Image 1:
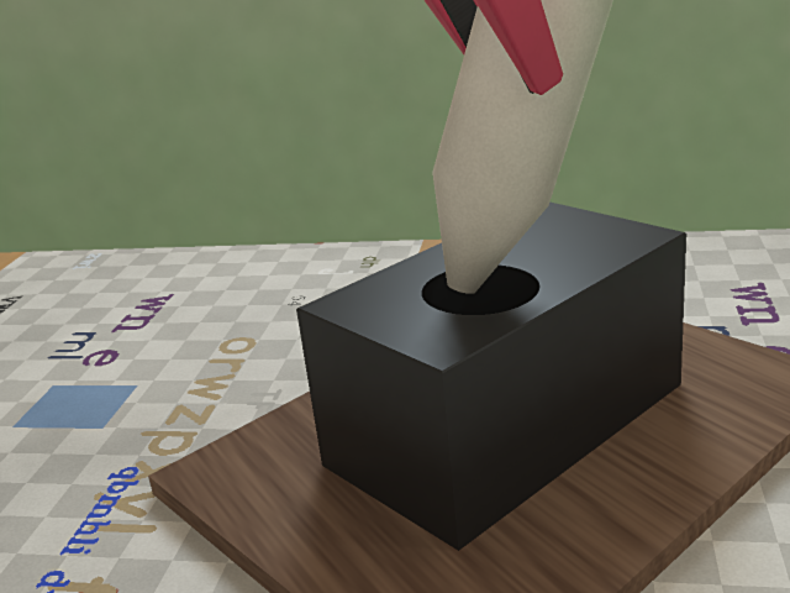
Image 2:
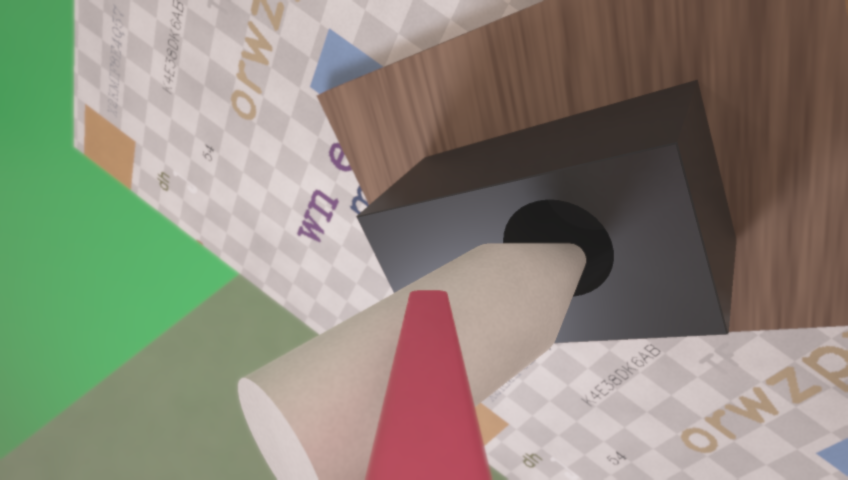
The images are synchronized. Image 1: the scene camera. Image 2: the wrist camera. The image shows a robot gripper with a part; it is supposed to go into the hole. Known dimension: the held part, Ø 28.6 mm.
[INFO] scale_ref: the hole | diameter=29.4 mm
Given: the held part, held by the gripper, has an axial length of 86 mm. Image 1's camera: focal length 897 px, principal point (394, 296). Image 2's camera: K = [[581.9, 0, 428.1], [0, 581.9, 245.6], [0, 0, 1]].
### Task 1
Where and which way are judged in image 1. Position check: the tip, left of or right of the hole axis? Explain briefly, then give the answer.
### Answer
Tip at (461, 288), hole at (480, 288)
Gap along the axis ≈ 1.5 mm
Pushed straight in, it lands at (461, 293)
Its miss has a component of 18.7 px left
Scale that way ≈ 4.05 px/mm
Offset = 18.7 / 4.05 = 4.6 mm
=> left
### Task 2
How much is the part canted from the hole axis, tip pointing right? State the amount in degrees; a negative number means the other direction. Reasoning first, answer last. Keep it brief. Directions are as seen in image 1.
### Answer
Tip at (461, 288)
50 mm back along its center line: (520, 86)
If it were straight, that would be at (445, 84)
The difference has a component of 75.6 px right
At about 4.45 px/mm, that's 75.6 / 4.45 = 17.0 mm
Its back end leans asin(17.0 / 50) = 20° that way, so its tip points left
=> -20
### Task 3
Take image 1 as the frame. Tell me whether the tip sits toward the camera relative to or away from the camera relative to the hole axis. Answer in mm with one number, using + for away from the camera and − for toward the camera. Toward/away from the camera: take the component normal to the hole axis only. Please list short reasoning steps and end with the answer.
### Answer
Image 1: tip at (461, 288), hole at (480, 288)
Image 2: tip at (574, 256), hole at (556, 250)
Let g be the gap along the axis, d the offset away from image 1's camera, and s the offset to the right in image 1
s ≈ -4.6 mm
In image 1 it looks 0.4 mm out along the axis: 0.91 g + 0.42 d = 0.4
In image 2 it looks -0.6 mm out along the axis: 0.57 g + 0.82 d - 0.04 s = -0.6
Solving: g = 1.3 mm, d = -1.9 mm
=> -1.9
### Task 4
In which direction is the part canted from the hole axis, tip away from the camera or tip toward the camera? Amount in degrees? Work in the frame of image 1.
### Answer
toward, 8°
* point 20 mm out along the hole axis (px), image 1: (475, 212)
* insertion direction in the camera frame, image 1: [0.10, 0.90, 0.42]
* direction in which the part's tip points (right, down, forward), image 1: [-0.25, 0.92, 0.30]
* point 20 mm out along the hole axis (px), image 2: (533, 292)
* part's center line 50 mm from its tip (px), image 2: (430, 351)
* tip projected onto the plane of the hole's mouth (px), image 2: (575, 253)
